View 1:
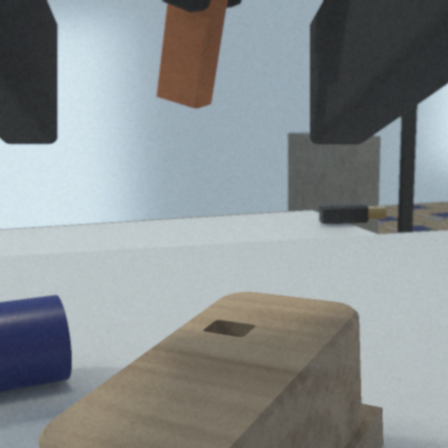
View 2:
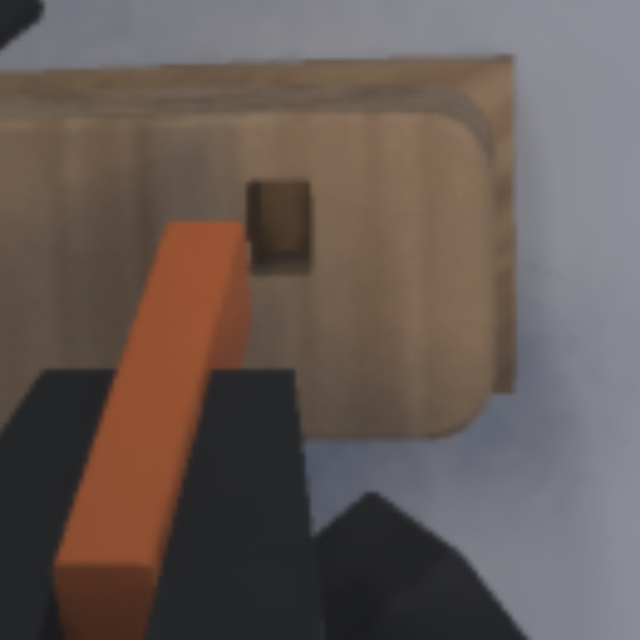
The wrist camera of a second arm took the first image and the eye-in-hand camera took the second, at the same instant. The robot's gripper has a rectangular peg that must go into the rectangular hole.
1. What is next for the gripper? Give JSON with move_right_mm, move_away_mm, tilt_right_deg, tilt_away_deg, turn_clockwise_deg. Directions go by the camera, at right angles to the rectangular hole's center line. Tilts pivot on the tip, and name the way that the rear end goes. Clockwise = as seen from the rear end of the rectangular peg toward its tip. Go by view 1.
{"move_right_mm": 4.2, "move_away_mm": -2.4, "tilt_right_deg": -14, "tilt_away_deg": 10, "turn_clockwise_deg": 0}
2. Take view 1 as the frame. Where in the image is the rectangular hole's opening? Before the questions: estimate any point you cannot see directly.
[229, 328]
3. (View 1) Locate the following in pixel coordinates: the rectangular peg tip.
[183, 100]
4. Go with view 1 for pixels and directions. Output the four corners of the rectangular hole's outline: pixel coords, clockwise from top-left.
[201, 331], [216, 319], [257, 325], [242, 337]
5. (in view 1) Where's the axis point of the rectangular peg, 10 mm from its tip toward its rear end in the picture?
[191, 42]
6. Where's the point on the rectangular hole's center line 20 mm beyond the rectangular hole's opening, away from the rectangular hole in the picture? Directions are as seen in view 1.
[220, 230]
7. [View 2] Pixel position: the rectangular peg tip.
[209, 275]
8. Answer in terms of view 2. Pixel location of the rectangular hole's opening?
[279, 228]
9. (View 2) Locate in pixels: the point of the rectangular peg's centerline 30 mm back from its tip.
[139, 524]
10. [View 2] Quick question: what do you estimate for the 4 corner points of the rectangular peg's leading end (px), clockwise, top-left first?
[164, 221], [243, 220], [252, 328], [175, 328]
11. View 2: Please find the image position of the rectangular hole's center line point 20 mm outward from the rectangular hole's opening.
[253, 272]
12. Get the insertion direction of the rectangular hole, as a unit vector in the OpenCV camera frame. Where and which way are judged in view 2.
[-0.02, -0.26, 0.96]
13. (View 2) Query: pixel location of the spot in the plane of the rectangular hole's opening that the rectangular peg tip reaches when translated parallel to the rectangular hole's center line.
[276, 176]
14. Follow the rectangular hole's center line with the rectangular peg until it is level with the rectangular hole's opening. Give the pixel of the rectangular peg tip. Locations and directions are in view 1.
[207, 325]
